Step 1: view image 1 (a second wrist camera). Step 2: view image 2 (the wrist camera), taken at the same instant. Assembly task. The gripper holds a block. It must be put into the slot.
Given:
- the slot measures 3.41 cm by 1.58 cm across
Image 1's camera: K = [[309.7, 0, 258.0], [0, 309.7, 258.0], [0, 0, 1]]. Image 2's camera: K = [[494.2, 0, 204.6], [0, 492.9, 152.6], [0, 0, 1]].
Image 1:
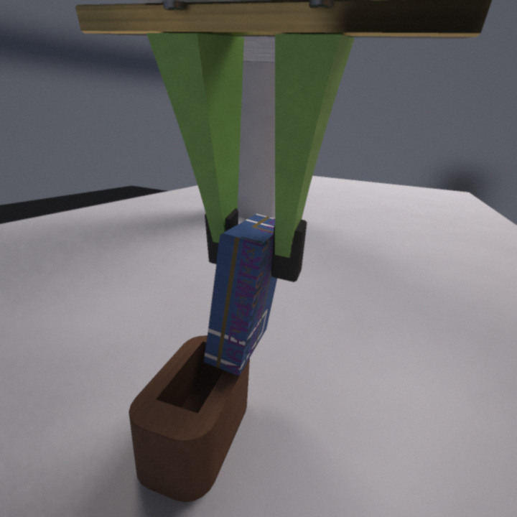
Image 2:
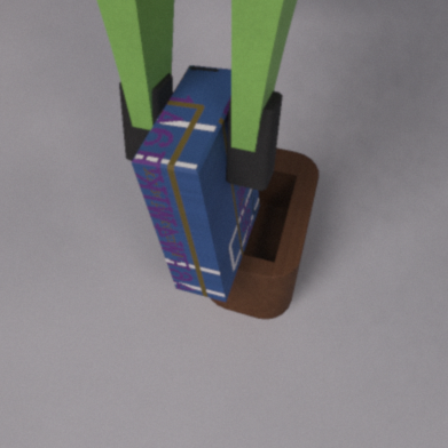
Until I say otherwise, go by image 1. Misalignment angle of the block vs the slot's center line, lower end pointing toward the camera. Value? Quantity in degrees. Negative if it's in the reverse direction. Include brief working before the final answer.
Lower end at (238, 345)
50 mm back along its center line: (257, 233)
If it were straight, that would be at (243, 230)
The difference has a component of 1.6 px toward the camera
At about 0.84 px/mm, that's 1.6 / 0.84 = 1.9 mm
Its tail end leans asin(1.9 / 50) = 2° that way, so its lower end points away from the camera
=> -2
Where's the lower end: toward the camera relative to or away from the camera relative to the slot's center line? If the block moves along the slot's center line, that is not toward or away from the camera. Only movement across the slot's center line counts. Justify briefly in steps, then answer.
Image 1: lower end at (238, 345), slot at (200, 372)
Image 2: lower end at (220, 246), slot at (261, 210)
Let g be the gap along the axis, d the offset away from image 1's camera, and s the offset to the right in image 1
s ≈ 14.5 mm
In image 1 it looks 9.4 mm out along the axis: 0.75 g + 0.66 d - 0.05 s = 9.4
In image 2 it looks -11.8 mm out along the axis: 0.59 g - 0.78 d - 0.2 s = -11.8
Solving: g = 2.1 mm, d = 13.0 mm
=> Away
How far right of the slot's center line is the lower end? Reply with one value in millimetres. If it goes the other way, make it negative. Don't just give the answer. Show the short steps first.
Lower end at (238, 345), slot at (200, 372)
Gap along the axis ≈ 2.1 mm
Pushed straight in, it lands at (237, 349)
Its miss has a component of 36.7 px right
Scale that way ≈ 2.53 px/mm
Offset = 36.7 / 2.53 = 14.5 mm
=> 14.5
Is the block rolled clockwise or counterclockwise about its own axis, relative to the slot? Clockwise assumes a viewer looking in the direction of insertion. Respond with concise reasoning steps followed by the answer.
Across its lower end, its midline runs from (224, 339) to (252, 350)
Matched to the slot, that would run from (223, 340) to (252, 350)
So it's rolled about 2° clockwise
=> Clockwise
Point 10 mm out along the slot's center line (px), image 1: (200, 350)
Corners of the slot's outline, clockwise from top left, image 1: (202, 341), (236, 350), (198, 413), (155, 399)
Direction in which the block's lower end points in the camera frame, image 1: [-0.17, 0.91, 0.39]
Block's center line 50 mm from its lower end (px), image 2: (194, 119)
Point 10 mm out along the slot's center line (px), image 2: (263, 190)
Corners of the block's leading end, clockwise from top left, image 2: (216, 201), (256, 209), (224, 300), (179, 288)
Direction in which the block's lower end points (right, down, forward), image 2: [0.13, 0.69, 0.71]
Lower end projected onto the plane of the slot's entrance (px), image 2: (220, 250)
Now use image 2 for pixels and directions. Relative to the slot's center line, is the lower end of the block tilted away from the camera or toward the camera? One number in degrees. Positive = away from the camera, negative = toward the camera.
-1
